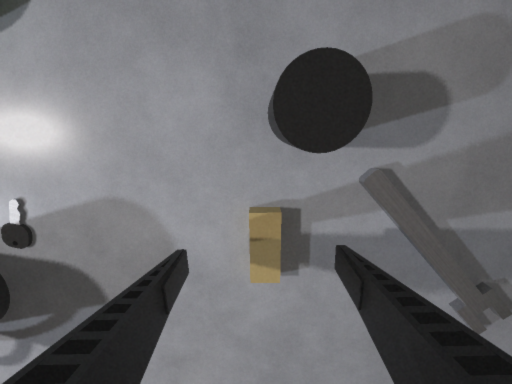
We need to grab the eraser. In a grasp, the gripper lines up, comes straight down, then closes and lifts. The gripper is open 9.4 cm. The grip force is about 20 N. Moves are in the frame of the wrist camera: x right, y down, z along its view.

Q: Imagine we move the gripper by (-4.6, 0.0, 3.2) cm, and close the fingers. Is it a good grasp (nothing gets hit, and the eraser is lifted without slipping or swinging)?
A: No
